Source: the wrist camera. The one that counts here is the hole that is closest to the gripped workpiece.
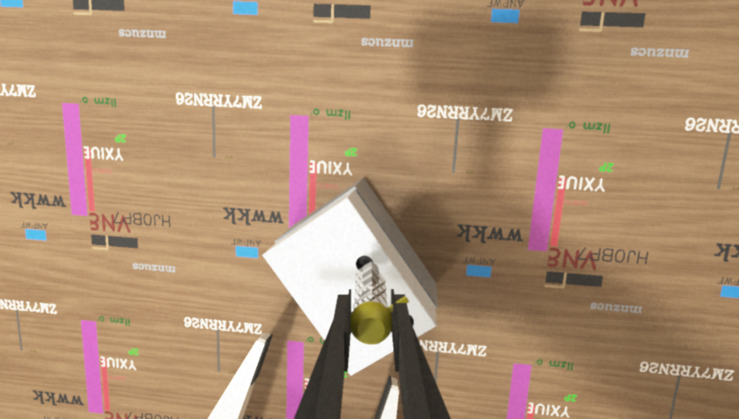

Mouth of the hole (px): (364, 264)
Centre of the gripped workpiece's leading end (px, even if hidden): (370, 270)
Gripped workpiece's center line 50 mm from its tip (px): (370, 312)
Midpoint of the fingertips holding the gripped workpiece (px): (371, 305)
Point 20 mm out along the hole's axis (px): (359, 276)
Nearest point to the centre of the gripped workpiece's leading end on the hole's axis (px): (362, 270)
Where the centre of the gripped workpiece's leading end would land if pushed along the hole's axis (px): (372, 264)
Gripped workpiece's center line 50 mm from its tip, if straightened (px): (358, 309)

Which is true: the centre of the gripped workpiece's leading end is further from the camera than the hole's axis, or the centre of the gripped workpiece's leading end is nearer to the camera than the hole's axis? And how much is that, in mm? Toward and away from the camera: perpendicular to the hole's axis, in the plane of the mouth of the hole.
Nearer, 1.5 mm

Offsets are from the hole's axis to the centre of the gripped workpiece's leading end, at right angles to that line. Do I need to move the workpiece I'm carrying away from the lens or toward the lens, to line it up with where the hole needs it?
I need to move it away from the lens.

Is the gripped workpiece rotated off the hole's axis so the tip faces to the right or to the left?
Left

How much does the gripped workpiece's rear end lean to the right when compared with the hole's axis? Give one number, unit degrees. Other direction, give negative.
+6
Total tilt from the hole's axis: 6 degrees
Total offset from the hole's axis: 4.5 mm
